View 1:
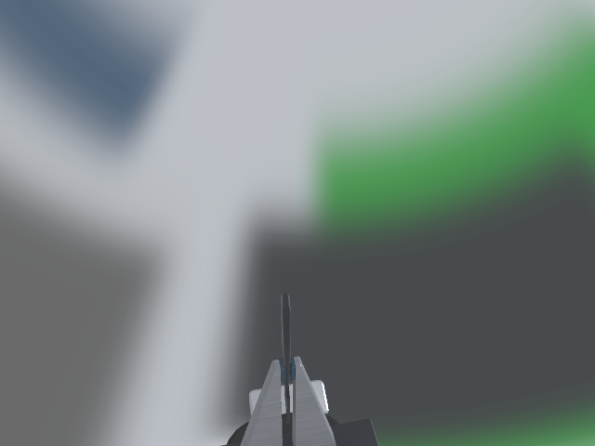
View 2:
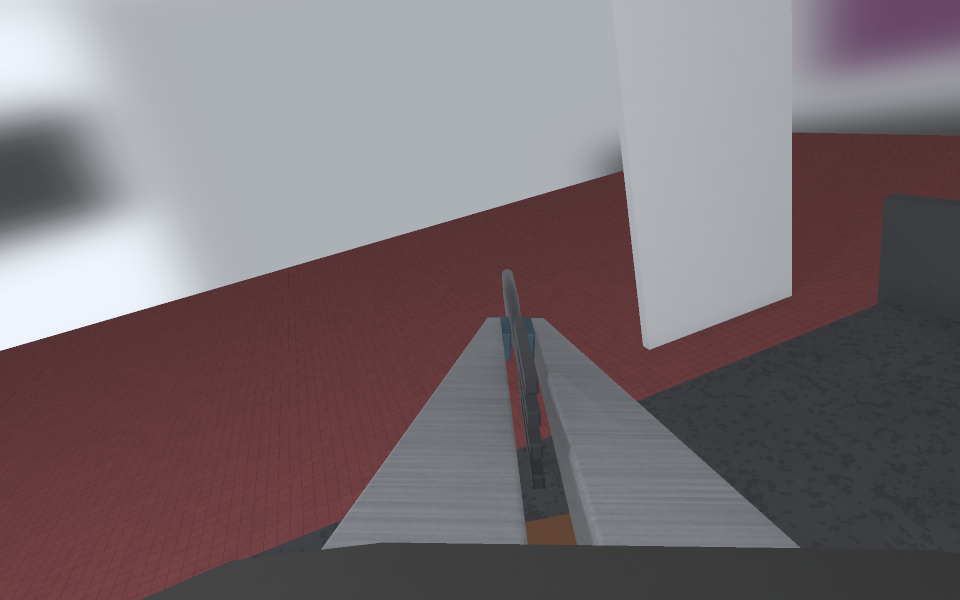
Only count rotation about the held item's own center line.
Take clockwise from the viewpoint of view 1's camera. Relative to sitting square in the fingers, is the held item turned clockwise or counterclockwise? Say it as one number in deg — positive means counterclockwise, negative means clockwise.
-5
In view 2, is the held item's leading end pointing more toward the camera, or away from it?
away
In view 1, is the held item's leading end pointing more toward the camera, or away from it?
toward
